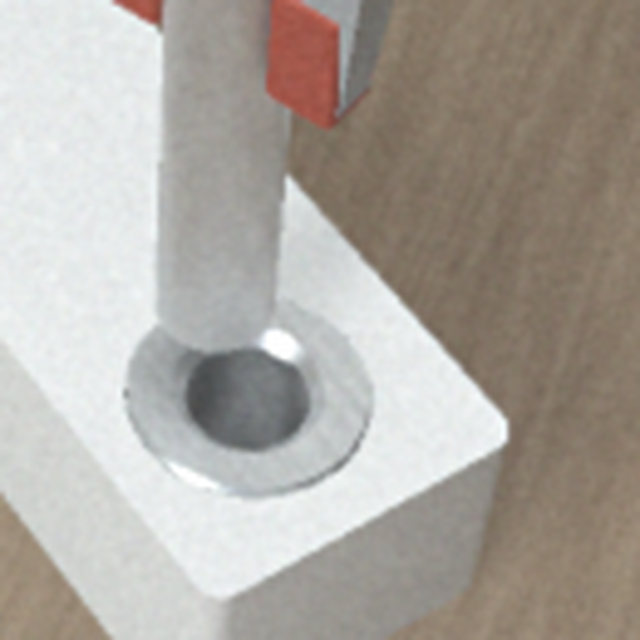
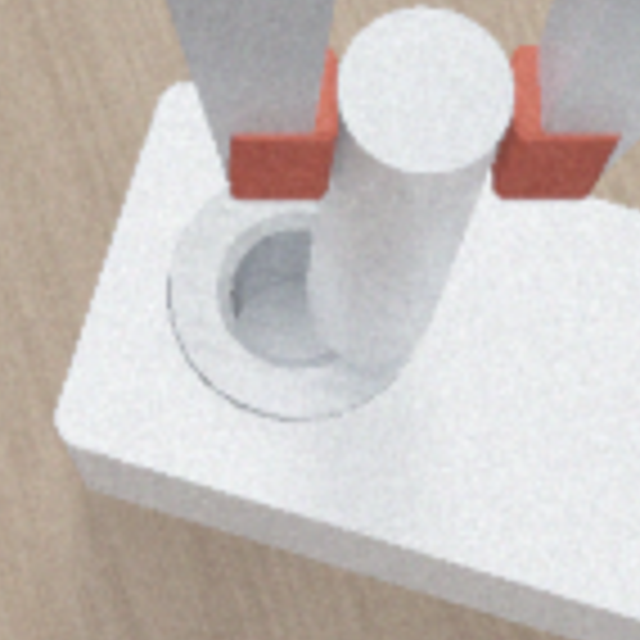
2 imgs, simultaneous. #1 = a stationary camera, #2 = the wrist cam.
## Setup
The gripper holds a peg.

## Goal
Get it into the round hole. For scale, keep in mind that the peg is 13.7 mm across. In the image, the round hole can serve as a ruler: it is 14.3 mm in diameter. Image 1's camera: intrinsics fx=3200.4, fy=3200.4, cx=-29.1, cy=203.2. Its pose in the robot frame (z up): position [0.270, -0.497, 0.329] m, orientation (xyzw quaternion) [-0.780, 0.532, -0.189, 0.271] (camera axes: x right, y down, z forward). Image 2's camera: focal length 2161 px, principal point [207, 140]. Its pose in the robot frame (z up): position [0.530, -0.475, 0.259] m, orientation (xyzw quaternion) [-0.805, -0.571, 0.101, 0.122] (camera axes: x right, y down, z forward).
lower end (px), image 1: [214, 302]
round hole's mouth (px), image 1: [248, 389]
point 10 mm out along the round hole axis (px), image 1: [255, 337]
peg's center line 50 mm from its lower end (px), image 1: [231, 7]
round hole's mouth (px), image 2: [297, 289]
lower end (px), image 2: [370, 297]
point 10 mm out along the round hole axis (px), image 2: [298, 265]
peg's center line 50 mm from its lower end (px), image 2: [413, 135]
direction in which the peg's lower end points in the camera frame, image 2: [0.00, 0.33, 0.94]
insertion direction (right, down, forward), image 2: [0.02, 0.31, 0.95]
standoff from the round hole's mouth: 7.1 mm
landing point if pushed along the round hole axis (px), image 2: [367, 313]
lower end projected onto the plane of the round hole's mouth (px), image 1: [210, 339]

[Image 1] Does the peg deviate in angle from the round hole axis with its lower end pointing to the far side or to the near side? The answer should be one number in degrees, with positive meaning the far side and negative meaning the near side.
0.5

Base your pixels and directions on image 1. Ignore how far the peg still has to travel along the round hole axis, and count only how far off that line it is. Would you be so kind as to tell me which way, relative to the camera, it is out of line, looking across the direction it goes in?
Away from the camera

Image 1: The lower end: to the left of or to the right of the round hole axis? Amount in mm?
left, 4.9 mm

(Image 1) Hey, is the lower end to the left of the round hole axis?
yes

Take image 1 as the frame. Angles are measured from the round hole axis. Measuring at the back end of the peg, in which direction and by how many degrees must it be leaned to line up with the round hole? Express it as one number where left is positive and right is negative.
-1.9°

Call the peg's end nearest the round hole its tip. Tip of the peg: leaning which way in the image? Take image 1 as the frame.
Right

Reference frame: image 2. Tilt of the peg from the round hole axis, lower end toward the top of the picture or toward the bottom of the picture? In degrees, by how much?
down, 1.4°

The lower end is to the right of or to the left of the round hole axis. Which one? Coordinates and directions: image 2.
right
